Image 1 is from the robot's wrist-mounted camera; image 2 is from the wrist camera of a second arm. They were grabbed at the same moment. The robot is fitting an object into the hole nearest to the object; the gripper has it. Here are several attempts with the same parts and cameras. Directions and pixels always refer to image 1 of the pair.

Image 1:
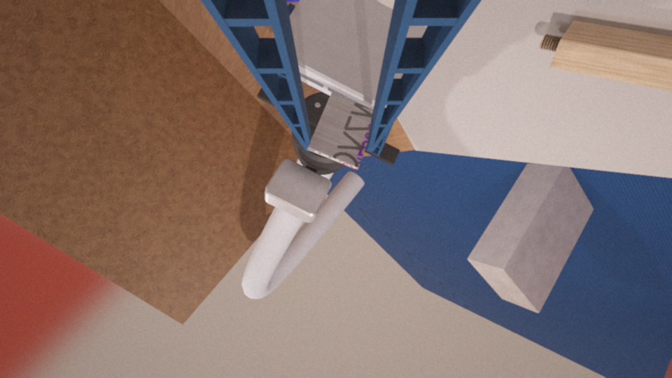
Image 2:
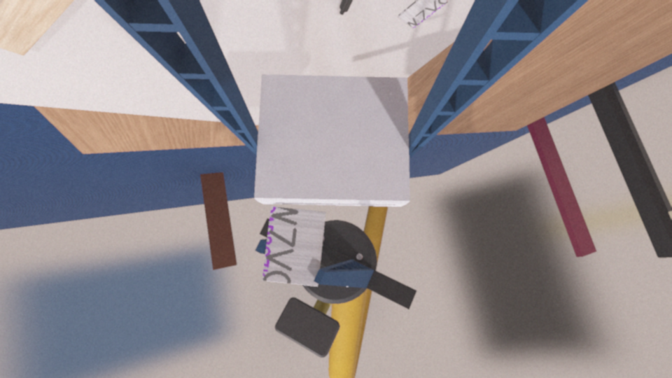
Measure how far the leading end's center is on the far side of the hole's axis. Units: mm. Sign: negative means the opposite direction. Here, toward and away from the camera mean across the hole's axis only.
-3.3
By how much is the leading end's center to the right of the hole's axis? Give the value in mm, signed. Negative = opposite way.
2.5
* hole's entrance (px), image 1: x=350, y=100
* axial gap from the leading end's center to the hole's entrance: 2.3 mm

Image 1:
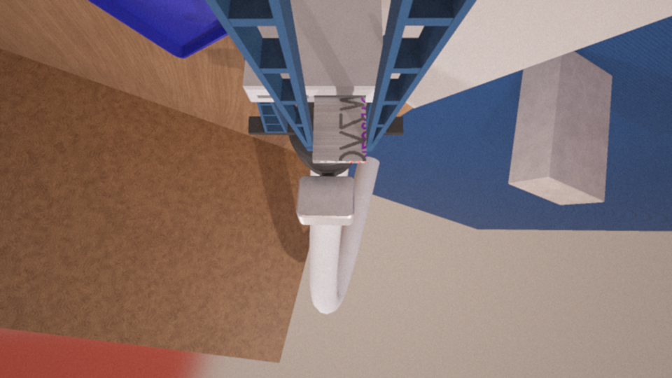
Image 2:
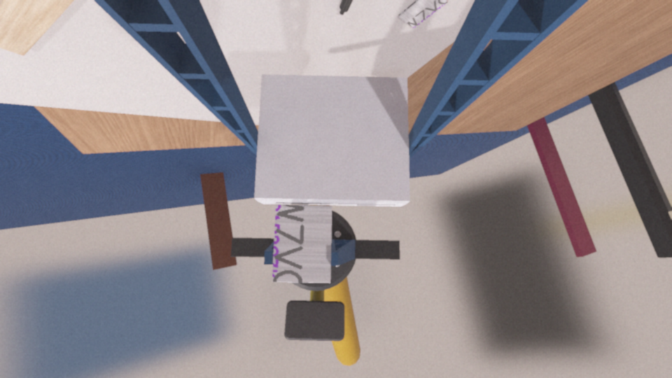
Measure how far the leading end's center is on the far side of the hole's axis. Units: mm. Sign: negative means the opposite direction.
0.0
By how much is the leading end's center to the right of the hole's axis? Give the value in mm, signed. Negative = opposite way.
0.0
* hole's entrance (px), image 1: x=339, y=96
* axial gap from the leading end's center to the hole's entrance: 1.0 mm

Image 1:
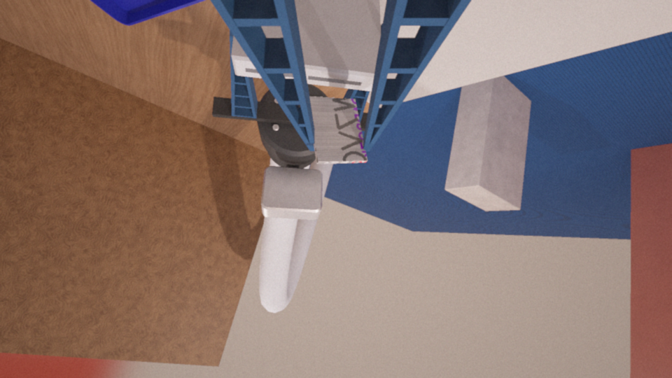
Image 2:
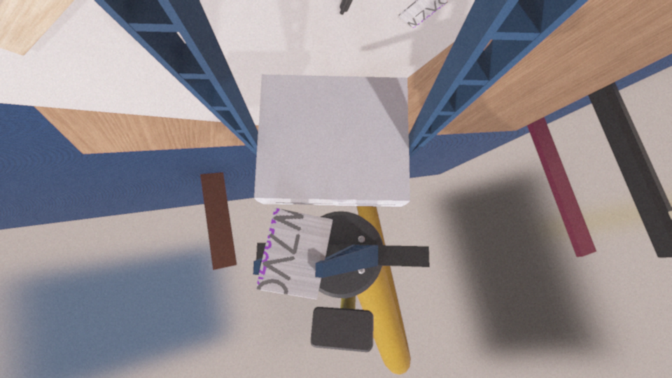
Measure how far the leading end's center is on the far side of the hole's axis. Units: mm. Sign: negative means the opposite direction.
6.5
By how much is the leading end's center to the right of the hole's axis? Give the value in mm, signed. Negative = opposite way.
-1.7
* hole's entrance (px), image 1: x=335, y=80
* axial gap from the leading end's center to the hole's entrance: 5.0 mm

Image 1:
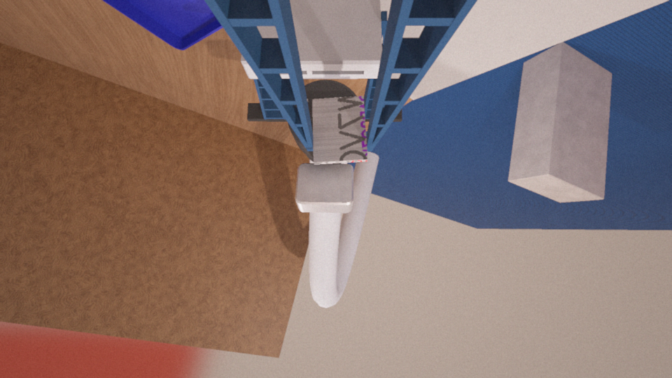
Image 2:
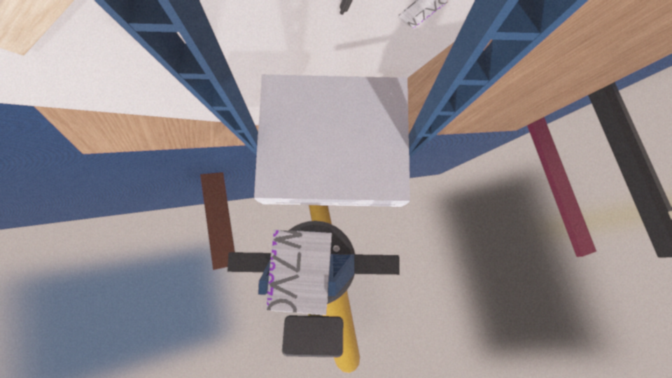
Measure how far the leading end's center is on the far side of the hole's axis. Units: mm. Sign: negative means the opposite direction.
2.8
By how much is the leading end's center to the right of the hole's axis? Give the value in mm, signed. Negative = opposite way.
0.0
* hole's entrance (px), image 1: x=338, y=72
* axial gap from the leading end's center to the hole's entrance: 12.2 mm

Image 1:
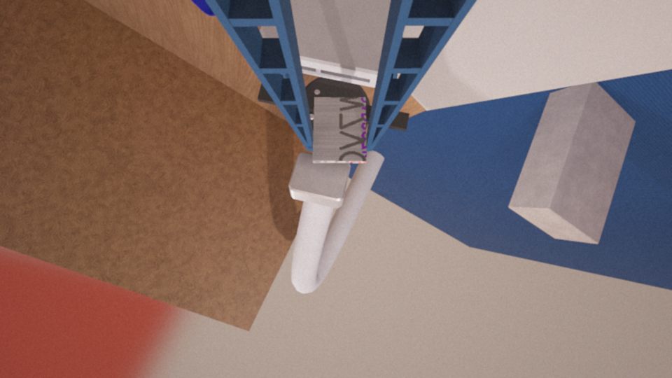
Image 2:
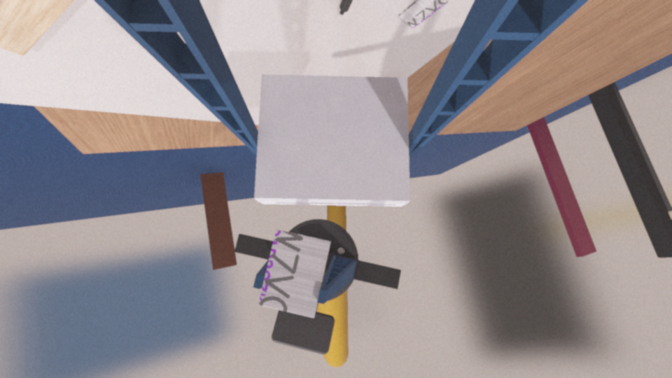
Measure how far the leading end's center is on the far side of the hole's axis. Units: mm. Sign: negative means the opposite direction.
-2.2
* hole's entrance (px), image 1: x=345, y=76
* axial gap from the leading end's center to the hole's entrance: 13.8 mm
